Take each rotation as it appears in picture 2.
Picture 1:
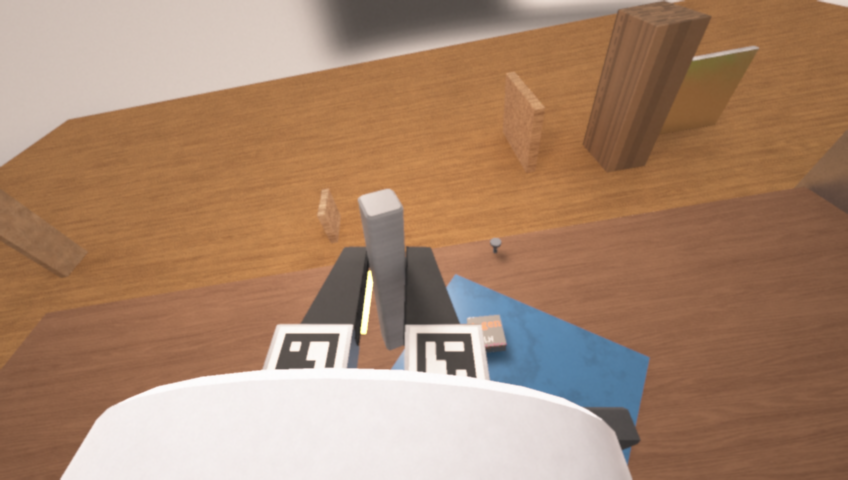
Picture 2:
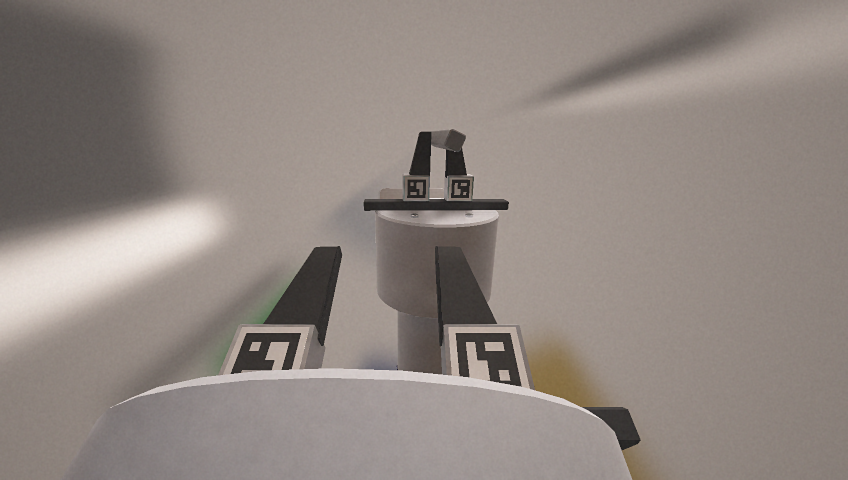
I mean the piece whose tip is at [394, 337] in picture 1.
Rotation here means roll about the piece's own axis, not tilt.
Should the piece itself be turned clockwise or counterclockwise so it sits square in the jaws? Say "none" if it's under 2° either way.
Counterclockwise

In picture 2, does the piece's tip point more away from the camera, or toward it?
Toward

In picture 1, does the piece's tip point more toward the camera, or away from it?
Away
